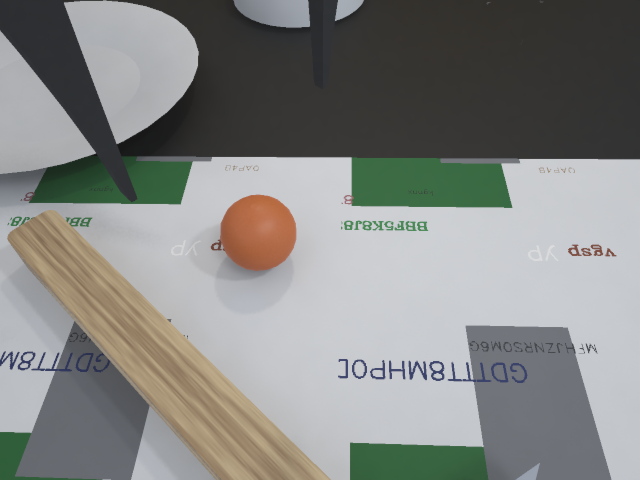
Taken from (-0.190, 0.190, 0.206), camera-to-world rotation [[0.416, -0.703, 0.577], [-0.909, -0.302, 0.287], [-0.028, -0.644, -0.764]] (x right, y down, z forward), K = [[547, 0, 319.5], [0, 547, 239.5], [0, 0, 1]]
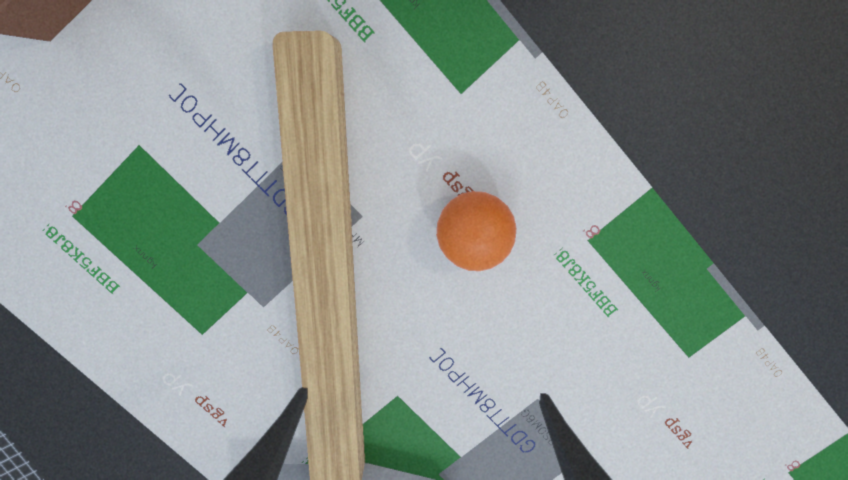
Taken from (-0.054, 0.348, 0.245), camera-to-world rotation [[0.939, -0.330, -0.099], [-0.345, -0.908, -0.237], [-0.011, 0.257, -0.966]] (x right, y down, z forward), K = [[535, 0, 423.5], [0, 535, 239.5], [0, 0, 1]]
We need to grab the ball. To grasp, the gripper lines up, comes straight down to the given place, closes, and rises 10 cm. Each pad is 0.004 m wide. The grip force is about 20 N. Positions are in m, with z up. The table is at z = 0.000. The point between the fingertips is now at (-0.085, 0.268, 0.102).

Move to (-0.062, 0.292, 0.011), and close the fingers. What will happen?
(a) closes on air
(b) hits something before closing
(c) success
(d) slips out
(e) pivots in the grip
c

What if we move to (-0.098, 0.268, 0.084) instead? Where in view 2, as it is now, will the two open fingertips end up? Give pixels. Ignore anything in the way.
(284, 374) and (490, 379)

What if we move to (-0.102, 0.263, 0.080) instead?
(283, 383) and (483, 388)

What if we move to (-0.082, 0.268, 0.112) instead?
(309, 407) and (555, 413)

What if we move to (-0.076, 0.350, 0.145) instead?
(126, 126) and (501, 135)
